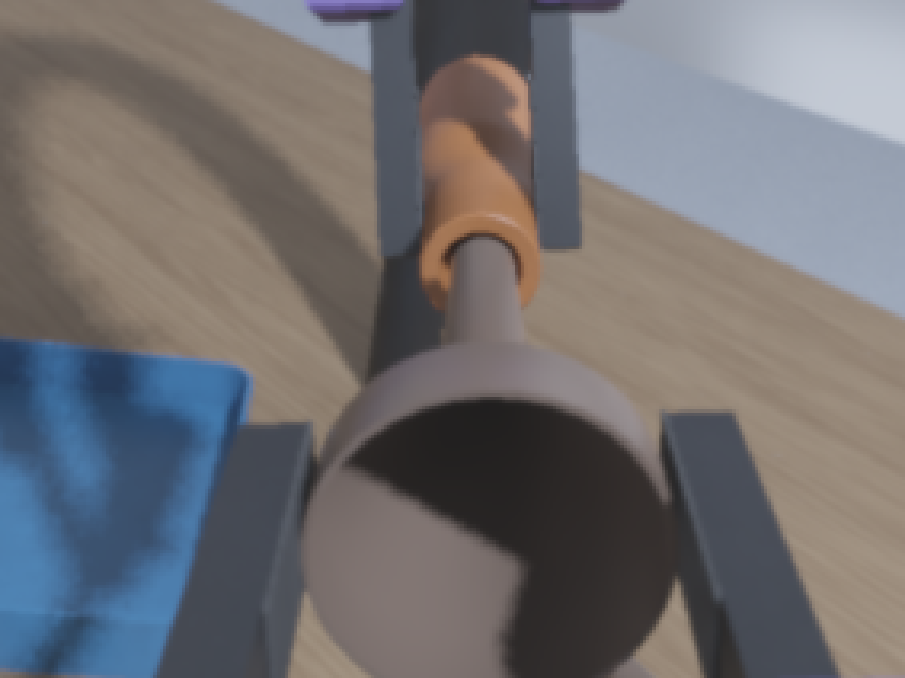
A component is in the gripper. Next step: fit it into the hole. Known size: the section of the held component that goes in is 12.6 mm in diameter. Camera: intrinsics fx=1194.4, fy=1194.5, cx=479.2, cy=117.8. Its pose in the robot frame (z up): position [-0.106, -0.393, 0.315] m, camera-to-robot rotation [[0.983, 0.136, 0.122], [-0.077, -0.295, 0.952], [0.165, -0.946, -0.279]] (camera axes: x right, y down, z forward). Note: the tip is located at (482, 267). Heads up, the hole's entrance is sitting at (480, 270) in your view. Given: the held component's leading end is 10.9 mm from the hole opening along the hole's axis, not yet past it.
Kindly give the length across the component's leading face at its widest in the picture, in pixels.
63
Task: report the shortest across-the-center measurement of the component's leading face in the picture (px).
58
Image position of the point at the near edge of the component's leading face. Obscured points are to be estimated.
(481, 238)
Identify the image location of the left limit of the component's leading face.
(450, 268)
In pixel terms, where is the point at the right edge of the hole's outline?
(523, 269)
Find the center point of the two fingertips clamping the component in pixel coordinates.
(487, 461)
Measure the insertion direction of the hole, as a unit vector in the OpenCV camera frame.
[-0.01, -0.29, 0.96]
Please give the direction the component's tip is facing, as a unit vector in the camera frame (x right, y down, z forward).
[-0.01, -0.29, 0.96]
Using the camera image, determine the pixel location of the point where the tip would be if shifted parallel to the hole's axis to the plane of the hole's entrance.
(481, 240)
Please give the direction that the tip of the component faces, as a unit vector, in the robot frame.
[0.07, 1.00, 0.01]
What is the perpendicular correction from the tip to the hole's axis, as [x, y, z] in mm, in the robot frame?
[0.8, 0.0, -5.5]
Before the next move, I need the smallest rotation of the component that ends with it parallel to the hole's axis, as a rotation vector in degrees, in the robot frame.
[0, 0, 0]
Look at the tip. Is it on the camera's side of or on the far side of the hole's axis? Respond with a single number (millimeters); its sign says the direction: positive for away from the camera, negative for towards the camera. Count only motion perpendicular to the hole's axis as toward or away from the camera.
-5.5
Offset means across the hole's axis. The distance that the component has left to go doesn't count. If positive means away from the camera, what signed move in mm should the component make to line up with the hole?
+5.5 mm
